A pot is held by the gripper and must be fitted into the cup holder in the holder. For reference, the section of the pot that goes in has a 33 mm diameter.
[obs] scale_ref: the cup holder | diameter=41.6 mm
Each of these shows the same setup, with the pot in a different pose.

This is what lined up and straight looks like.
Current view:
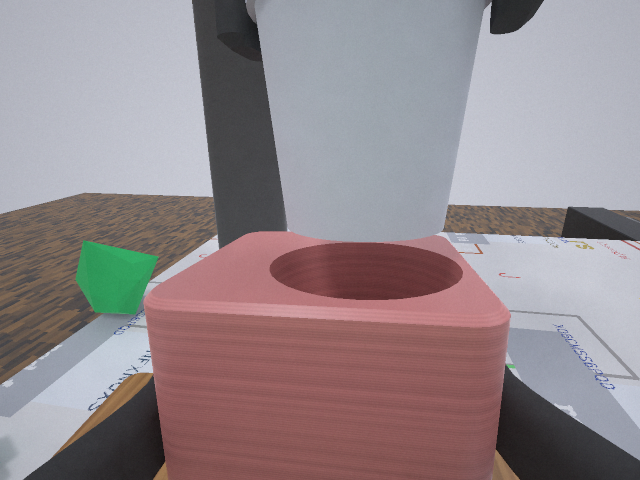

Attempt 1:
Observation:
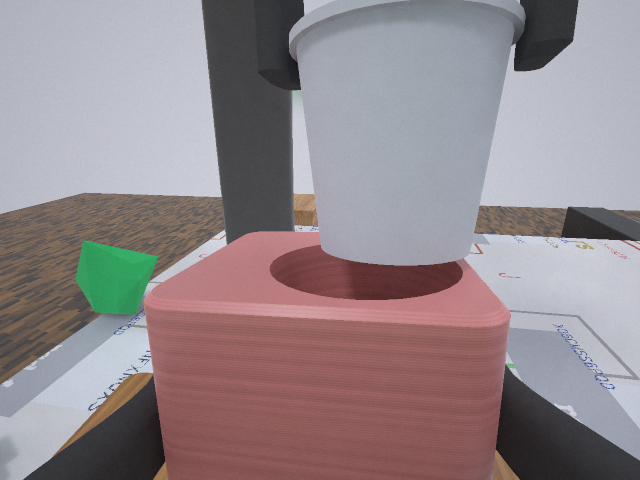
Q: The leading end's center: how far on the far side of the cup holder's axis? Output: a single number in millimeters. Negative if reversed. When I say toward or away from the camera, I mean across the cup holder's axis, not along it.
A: +4
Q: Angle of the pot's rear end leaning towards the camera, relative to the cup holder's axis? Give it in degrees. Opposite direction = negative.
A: -1
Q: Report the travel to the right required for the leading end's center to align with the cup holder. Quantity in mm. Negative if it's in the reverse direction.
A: -7
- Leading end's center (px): (392, 245)
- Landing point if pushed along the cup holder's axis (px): (392, 259)
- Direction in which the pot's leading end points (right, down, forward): [0.01, 0.98, 0.20]
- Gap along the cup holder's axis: 3 mm

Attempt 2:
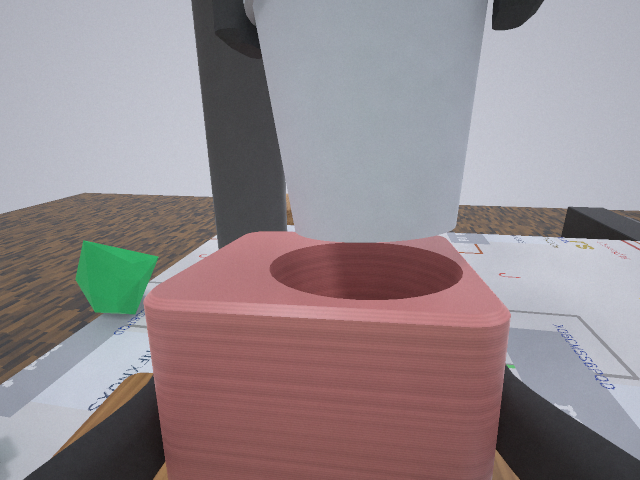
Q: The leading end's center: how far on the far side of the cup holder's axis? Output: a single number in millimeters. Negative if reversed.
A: -2
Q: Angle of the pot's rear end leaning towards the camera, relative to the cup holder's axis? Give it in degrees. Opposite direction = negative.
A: 0
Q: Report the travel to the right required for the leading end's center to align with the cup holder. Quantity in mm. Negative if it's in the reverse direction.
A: -2
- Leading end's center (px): (372, 225)
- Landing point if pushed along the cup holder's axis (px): (371, 266)
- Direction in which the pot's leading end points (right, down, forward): [0.06, 0.98, 0.21]
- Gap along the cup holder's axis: 9 mm

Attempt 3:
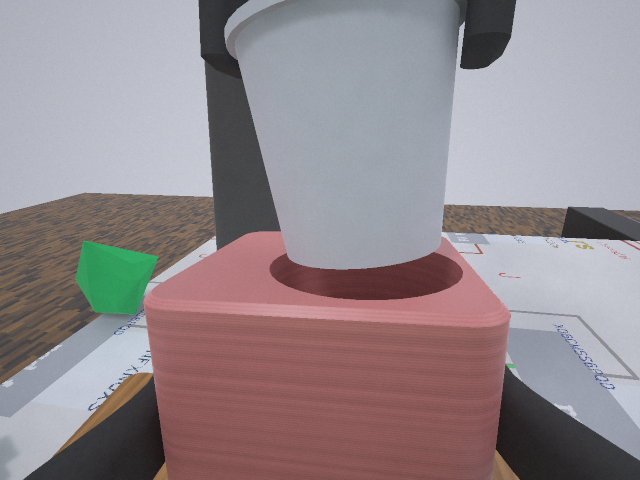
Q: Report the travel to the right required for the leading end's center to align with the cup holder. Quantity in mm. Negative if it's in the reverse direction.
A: 0
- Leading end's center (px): (361, 245)
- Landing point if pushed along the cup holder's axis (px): (361, 263)
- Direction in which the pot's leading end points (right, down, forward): [0.11, 0.97, 0.22]
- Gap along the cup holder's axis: 4 mm

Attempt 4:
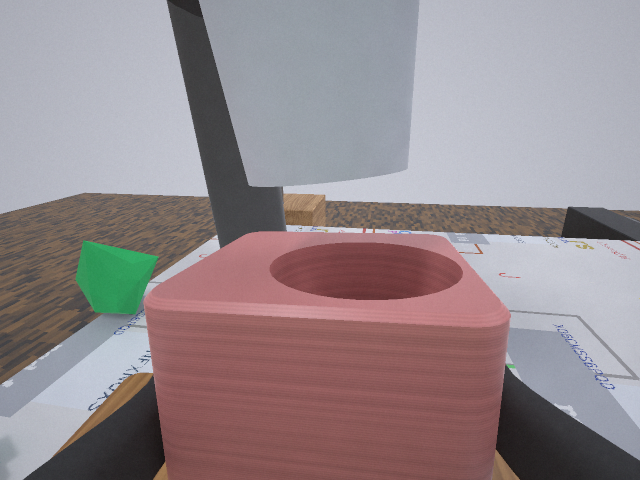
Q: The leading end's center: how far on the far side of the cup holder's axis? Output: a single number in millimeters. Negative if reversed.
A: -1
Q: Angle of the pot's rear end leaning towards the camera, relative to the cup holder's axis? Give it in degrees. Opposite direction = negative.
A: +2
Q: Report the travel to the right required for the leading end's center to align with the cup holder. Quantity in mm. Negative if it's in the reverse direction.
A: +8
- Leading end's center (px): (327, 175)
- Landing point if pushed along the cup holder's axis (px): (328, 264)
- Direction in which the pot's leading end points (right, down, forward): [0.10, 0.96, 0.25]
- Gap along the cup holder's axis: 20 mm

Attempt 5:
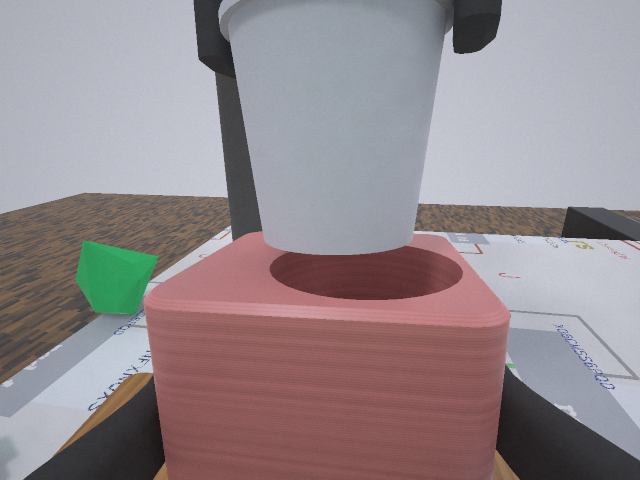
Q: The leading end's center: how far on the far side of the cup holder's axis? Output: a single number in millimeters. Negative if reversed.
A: +2
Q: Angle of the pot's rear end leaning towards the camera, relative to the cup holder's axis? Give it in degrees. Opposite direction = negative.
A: 0
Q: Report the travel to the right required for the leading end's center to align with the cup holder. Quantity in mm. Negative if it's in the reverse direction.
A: +6
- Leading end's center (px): (337, 235)
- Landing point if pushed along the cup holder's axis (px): (337, 260)
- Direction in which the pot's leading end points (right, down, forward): [0.02, 0.97, 0.22]
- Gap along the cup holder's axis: 6 mm

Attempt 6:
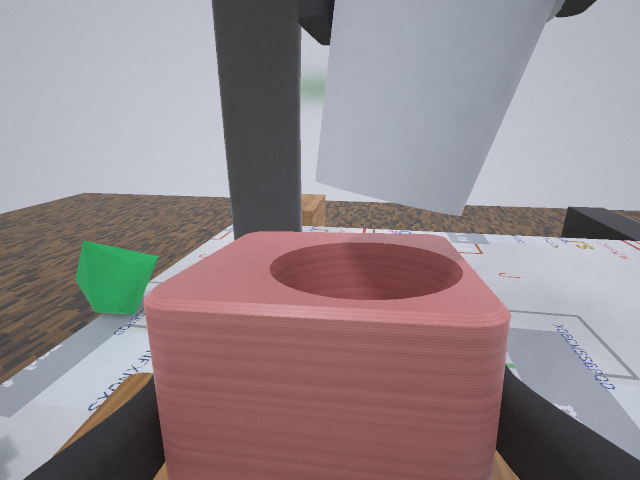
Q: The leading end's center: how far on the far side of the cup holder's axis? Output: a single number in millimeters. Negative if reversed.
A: +5
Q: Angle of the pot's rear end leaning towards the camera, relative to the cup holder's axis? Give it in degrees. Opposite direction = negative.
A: -3
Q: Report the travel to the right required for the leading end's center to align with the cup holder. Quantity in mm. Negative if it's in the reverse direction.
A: -5
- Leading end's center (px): (385, 197)
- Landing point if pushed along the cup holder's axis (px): (384, 257)
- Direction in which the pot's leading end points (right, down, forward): [-0.22, 0.95, 0.20]
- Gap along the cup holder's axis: 14 mm

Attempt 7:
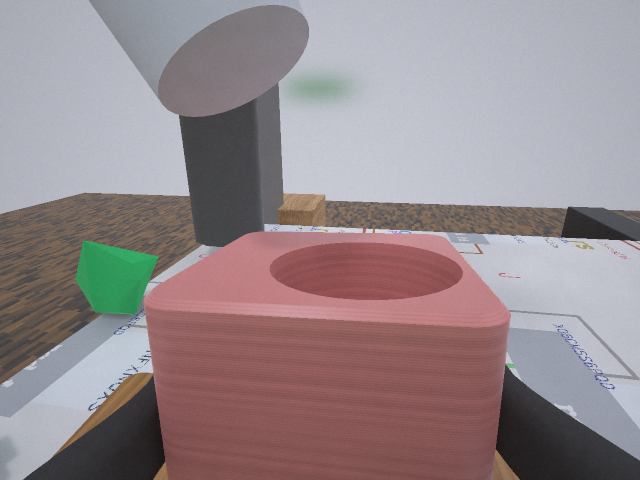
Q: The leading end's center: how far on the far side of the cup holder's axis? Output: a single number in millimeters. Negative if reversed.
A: +3
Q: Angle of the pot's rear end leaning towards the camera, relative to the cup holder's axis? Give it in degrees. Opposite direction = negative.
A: -12
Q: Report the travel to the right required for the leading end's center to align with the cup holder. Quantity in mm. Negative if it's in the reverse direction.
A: +25
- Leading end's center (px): (237, 69)
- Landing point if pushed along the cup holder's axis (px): (250, 263)
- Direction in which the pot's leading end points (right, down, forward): [0.48, 0.88, 0.03]
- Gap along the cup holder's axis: 41 mm
